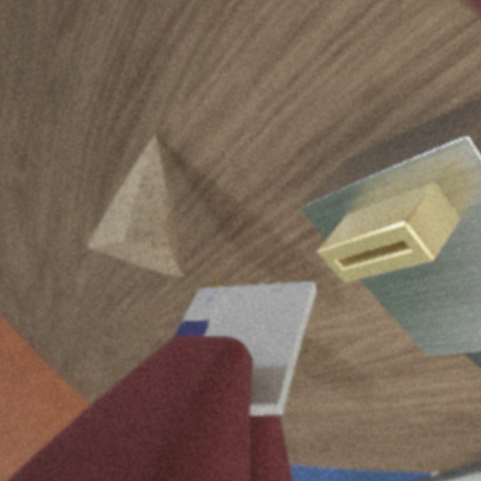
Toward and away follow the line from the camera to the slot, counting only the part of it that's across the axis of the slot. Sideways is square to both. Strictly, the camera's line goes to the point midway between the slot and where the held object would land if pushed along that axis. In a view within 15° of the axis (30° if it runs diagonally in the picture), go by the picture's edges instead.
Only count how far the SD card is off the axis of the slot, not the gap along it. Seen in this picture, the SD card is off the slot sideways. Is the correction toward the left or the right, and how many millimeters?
Toward the right, 15 mm
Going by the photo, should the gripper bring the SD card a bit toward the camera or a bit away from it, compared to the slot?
A bit away from the camera, 5 mm.
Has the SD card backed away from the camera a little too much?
No
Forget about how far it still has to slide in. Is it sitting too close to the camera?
Yes
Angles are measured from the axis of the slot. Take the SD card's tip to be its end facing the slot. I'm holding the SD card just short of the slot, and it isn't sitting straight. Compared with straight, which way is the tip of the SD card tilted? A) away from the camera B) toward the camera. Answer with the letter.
A
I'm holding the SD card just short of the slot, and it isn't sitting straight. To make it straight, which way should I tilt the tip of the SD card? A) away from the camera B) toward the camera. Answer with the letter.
B
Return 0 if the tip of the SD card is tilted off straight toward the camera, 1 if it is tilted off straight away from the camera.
1
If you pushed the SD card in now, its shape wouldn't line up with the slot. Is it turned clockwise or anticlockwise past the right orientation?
It's turned clockwise past it.
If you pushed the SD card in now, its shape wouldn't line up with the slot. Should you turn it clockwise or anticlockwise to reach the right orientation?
Turn it anticlockwise.
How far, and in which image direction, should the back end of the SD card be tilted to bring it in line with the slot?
11° to the left
